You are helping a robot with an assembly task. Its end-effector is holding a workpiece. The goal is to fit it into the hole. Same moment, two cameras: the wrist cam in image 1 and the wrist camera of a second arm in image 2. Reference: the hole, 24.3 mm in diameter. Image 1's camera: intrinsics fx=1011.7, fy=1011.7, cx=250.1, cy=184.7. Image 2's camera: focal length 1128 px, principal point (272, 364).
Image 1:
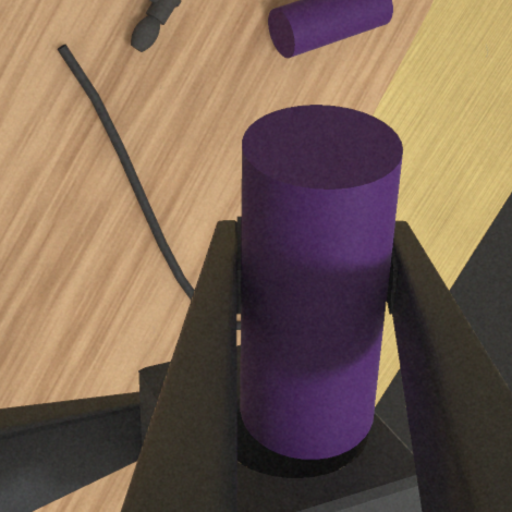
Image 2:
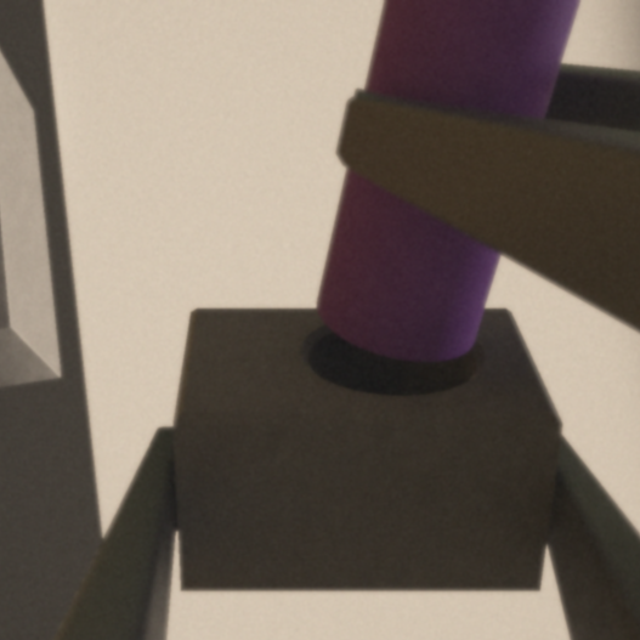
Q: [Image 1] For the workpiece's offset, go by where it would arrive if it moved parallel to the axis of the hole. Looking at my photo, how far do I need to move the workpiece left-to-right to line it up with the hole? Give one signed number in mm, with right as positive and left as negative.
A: -2 mm
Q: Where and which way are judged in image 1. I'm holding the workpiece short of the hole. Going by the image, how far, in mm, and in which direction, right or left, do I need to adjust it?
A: 2 mm, left
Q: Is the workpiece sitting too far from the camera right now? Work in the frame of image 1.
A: Yes
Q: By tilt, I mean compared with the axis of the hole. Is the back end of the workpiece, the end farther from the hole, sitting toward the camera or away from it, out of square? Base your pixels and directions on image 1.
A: Toward the camera
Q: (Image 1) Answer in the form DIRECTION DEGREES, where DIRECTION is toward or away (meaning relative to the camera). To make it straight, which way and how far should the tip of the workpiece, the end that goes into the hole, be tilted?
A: toward 11
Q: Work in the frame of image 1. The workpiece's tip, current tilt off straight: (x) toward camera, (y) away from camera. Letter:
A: y
